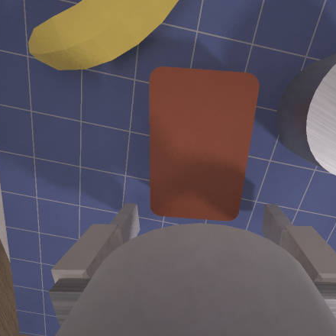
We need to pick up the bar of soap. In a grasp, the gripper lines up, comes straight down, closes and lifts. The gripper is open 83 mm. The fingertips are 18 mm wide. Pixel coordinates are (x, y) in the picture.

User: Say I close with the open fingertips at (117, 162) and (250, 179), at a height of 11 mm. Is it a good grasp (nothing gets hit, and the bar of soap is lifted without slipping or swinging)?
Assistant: Yes
